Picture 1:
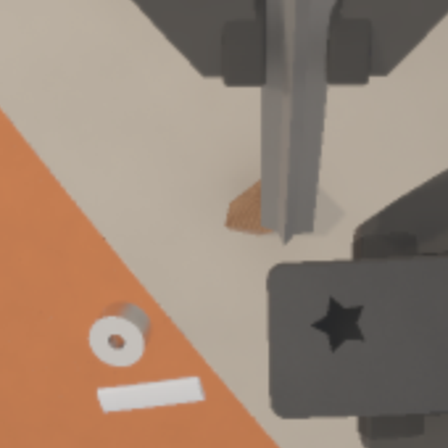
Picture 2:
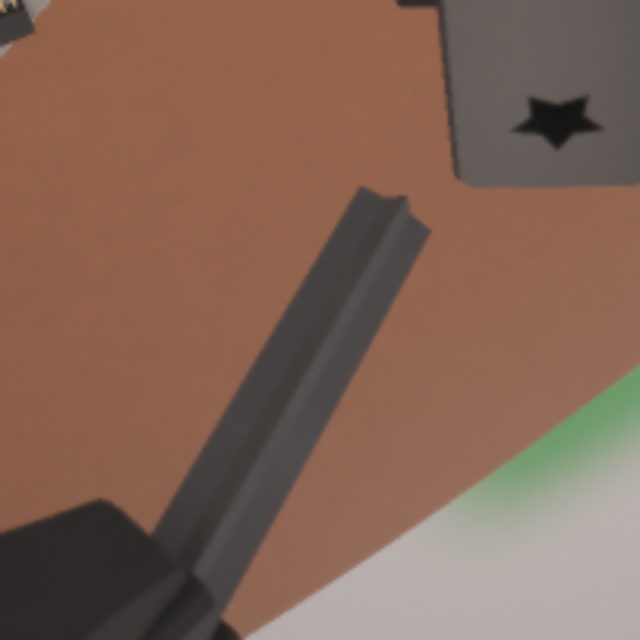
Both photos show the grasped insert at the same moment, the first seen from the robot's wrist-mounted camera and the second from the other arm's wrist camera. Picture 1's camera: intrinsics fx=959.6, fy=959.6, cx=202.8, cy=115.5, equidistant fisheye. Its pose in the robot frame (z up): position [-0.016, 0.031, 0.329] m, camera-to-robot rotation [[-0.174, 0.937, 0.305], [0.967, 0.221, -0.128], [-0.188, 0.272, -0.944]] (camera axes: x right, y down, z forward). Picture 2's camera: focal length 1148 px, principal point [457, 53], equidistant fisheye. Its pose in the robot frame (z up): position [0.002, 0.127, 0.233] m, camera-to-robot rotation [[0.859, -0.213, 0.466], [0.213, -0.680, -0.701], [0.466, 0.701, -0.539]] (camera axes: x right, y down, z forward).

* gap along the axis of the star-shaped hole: 5.7 mm
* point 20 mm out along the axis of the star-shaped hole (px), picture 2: [564, 290]

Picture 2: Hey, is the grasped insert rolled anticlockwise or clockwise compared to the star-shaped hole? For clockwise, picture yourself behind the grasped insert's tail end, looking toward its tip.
anticlockwise

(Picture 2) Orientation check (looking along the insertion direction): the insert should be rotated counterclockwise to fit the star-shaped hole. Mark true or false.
False
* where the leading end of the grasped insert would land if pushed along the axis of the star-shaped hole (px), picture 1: [289, 226]
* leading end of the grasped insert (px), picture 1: [287, 222]

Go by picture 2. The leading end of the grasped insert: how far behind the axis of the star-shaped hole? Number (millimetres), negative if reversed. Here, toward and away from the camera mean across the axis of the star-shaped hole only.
9.3
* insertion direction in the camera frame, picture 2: [0.02, -0.76, 0.65]
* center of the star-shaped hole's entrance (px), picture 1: [340, 324]
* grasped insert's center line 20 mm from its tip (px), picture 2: [306, 361]
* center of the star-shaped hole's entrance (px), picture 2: [557, 121]
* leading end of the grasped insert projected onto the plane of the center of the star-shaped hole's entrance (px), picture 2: [394, 170]
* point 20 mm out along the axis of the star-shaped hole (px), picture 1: [340, 322]
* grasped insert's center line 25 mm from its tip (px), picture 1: [292, 143]

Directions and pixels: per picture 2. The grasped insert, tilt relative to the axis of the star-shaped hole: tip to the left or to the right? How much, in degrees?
21° right

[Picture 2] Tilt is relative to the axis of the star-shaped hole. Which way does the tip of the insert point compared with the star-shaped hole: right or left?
Right

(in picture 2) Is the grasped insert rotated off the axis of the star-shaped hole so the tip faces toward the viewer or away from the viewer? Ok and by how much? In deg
4° away
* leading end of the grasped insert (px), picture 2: [391, 213]
